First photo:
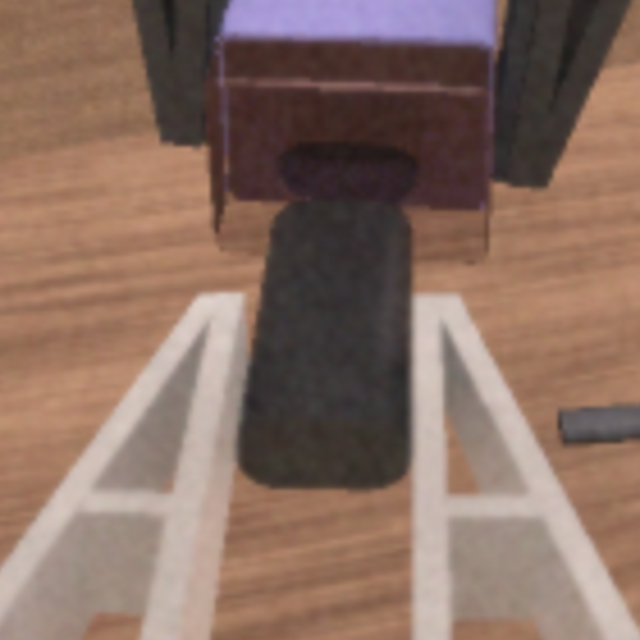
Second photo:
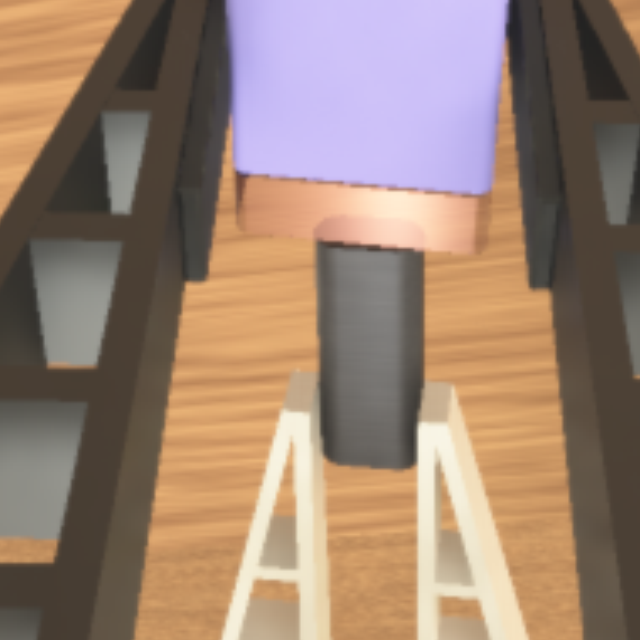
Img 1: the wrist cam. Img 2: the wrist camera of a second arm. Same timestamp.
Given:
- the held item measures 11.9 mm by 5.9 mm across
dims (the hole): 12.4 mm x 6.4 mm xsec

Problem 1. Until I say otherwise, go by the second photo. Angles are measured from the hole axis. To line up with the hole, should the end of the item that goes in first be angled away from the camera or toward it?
toward
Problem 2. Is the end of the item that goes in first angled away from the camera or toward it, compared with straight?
away
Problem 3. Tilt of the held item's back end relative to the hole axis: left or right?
Right
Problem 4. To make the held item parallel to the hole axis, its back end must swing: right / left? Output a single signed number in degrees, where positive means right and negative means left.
-2
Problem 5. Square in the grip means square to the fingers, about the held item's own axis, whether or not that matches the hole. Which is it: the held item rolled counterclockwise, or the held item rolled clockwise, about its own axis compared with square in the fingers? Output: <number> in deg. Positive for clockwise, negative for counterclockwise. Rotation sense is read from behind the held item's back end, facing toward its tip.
0
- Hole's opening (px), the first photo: [349, 177]
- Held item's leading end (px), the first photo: [341, 232]
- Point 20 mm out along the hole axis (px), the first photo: [328, 327]
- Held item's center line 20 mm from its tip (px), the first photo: [330, 367]
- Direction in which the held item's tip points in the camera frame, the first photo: [0.00, -0.43, 0.90]
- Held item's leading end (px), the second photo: [369, 233]
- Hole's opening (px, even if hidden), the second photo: [370, 179]
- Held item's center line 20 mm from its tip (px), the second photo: [371, 378]
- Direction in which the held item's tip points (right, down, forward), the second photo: [0.00, -0.90, -0.44]
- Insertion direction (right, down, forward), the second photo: [0.03, -0.82, -0.57]
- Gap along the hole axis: 8 mm
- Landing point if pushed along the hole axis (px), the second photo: [370, 179]
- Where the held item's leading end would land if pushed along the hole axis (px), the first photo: [349, 177]
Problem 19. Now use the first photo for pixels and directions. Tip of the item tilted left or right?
Left
